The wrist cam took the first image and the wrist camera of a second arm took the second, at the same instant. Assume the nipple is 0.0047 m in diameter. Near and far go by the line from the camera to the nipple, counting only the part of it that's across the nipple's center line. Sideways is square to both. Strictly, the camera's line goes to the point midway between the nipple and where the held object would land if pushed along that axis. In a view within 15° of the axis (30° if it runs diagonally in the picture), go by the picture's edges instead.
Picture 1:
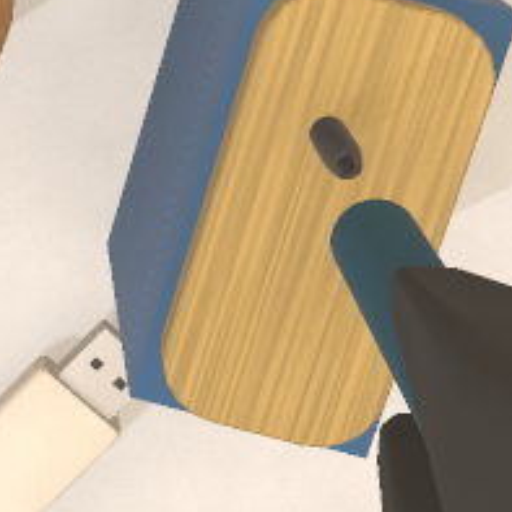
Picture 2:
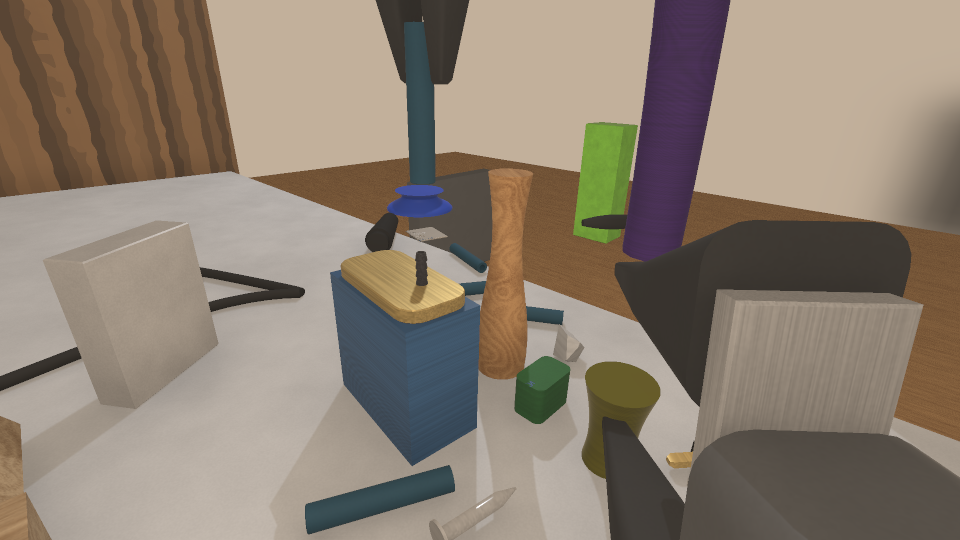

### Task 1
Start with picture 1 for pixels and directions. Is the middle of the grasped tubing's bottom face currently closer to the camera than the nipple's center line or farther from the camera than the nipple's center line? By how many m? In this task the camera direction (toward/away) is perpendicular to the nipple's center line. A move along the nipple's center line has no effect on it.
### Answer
Closer, 0.0011 m
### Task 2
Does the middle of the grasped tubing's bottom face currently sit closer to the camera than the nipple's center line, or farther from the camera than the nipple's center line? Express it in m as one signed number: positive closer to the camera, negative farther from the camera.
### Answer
0.0011
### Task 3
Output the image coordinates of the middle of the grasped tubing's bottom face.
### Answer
(374, 239)
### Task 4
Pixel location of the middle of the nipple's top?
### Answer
(347, 164)
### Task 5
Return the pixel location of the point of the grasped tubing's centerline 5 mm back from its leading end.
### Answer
(384, 256)
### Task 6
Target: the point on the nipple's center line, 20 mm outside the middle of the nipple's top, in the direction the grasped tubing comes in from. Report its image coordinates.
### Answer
(381, 220)
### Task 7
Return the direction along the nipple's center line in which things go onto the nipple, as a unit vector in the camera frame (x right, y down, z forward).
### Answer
[0.08, -0.23, 0.97]
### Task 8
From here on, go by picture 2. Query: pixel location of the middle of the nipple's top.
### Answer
(421, 252)
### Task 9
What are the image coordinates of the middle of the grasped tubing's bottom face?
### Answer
(422, 182)
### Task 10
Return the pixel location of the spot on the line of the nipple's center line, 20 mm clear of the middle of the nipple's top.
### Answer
(419, 200)
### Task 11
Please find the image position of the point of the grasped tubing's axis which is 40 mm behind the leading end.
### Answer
(419, 57)
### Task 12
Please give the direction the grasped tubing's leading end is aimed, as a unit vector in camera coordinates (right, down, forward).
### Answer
[-0.03, 0.92, 0.39]
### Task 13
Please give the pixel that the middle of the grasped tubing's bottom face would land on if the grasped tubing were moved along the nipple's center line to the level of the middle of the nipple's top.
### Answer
(424, 251)
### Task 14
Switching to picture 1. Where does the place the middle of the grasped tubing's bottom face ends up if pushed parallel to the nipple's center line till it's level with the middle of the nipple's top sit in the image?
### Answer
(330, 163)
